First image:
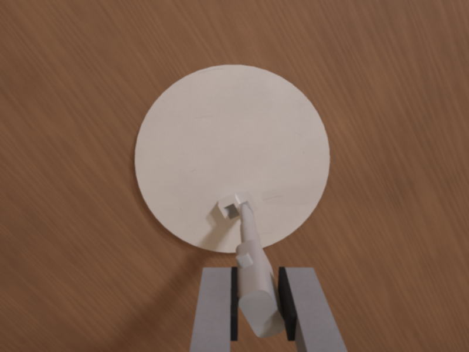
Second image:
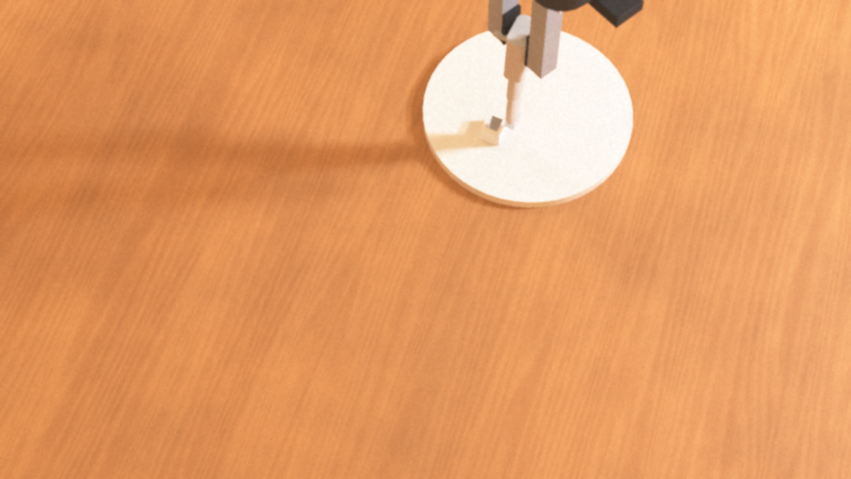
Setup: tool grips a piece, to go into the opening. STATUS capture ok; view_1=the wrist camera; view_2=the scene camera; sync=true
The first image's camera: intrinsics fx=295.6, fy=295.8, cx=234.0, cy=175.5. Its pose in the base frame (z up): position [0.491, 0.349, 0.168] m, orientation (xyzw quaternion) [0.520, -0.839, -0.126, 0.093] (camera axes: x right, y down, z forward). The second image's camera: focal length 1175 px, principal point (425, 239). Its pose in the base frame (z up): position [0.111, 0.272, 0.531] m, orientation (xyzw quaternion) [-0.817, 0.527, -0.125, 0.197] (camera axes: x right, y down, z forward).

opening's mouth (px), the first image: (231, 211)
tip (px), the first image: (246, 207)
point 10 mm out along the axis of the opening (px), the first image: (232, 219)
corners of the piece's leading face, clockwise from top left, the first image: (238, 204), (247, 200), (253, 211), (244, 214)
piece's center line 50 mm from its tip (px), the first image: (254, 260)
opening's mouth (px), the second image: (494, 123)
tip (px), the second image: (511, 123)
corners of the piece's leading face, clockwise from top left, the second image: (509, 116), (519, 119), (513, 130), (504, 126)
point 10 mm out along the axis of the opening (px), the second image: (495, 112)
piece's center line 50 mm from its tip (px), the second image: (518, 66)
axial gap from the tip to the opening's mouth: 4.9 mm
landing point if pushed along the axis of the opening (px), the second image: (511, 128)
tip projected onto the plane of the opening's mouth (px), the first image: (245, 204)
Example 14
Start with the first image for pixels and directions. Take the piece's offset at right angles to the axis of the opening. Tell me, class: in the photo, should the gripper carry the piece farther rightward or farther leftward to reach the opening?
It should carry it farther leftward.
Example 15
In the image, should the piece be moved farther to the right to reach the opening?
No
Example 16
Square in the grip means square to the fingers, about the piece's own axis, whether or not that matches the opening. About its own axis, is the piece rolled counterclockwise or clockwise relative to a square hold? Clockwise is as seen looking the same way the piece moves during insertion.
counterclockwise
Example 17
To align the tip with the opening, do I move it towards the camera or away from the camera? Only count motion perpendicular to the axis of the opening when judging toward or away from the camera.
away
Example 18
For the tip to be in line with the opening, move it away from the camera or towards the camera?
away
